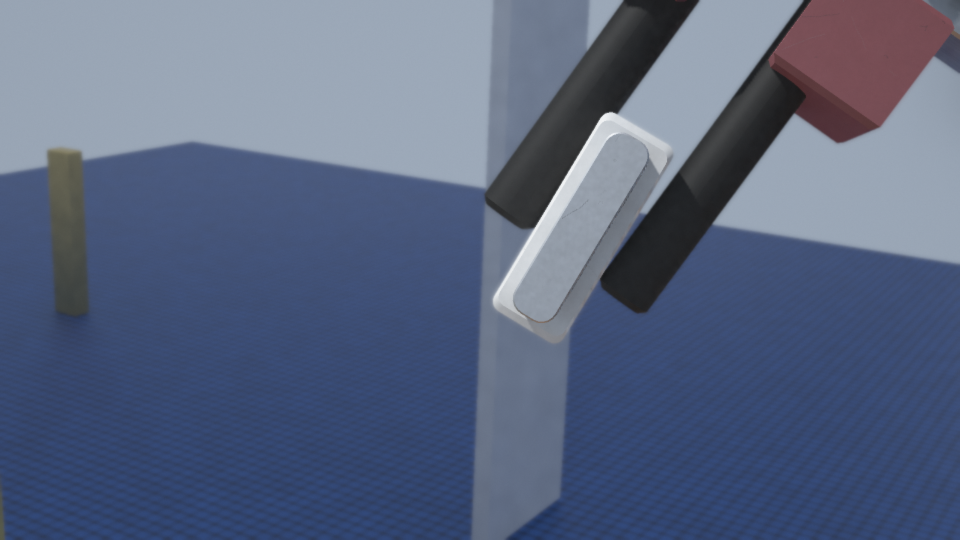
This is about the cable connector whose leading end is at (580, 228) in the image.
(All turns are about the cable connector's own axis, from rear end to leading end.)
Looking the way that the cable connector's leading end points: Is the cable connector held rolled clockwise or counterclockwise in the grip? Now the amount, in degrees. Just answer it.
Clockwise, 5 degrees
